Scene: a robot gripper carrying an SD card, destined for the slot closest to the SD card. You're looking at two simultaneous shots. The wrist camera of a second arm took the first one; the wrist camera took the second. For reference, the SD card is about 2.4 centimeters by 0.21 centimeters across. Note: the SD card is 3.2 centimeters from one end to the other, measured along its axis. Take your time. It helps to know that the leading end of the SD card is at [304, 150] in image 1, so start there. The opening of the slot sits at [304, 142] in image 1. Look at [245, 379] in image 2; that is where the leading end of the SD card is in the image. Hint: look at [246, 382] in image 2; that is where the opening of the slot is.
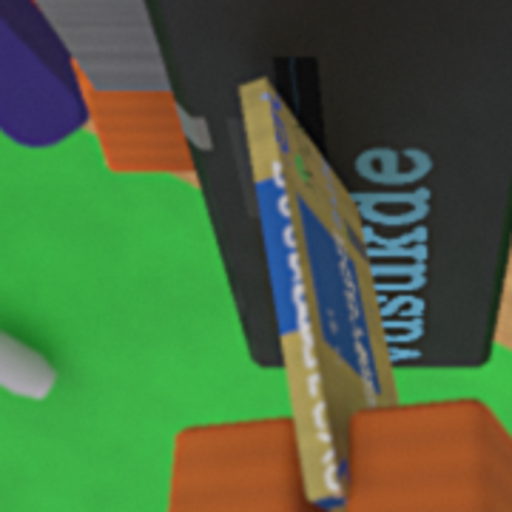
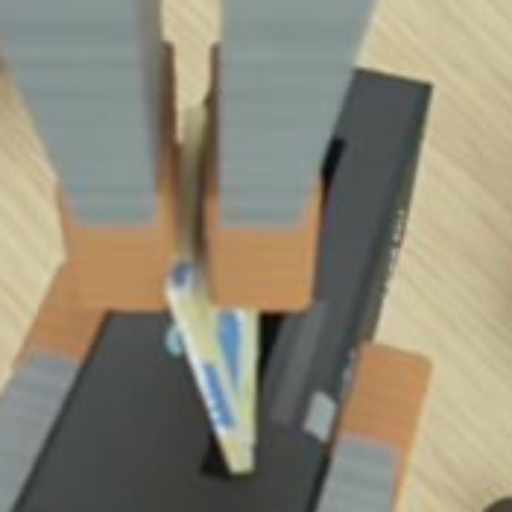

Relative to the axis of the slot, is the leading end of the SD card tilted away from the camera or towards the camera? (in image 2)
towards
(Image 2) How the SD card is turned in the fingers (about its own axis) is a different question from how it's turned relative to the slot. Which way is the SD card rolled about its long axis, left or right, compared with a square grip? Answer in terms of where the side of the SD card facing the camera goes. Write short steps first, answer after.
Across its leading end, its midline runs from [236, 380] to [254, 379]
Square in the fingers, that would run from [236, 380] to [254, 378]
So it's rolled about 2° left
Final answer: left
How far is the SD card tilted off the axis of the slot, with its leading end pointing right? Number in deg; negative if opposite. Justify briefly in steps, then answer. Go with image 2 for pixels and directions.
Leading end at [245, 379]
30 mm back along its center line: [190, 204]
If it were straight, that would be at [250, 215]
The difference has a component of 61.1 px left
At about 10.43 px/mm, that's 61.1 / 10.43 = 5.9 mm
Its back end leans asin(5.9 / 30) = 11° that way, so its leading end points right
Final answer: 11
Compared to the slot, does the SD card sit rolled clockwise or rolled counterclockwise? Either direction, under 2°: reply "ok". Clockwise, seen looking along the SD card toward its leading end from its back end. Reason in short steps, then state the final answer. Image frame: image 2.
Across its leading end, its midline runs from [236, 380] to [254, 379]
Matched to the slot, that would run from [237, 378] to [254, 381]
So it's rolled about 16° counterclockwise
Final answer: counterclockwise
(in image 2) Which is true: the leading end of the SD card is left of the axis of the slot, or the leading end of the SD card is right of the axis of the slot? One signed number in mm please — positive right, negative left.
0.0
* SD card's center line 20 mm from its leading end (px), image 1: [346, 371]
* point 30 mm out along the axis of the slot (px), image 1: [287, 498]
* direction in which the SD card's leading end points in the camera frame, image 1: [-0.20, -0.84, 0.51]
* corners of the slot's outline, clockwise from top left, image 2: [263, 292], [291, 300], [227, 482], [196, 473]
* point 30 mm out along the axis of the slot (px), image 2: [251, 220]
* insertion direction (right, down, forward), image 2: [-0.02, 0.60, 0.80]
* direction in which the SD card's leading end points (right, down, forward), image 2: [0.18, 0.63, 0.75]
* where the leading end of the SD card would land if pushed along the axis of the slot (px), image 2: [245, 384]
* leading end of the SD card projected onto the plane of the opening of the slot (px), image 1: [304, 141]
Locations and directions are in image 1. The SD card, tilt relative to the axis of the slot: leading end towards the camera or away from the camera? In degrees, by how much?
away, 1°
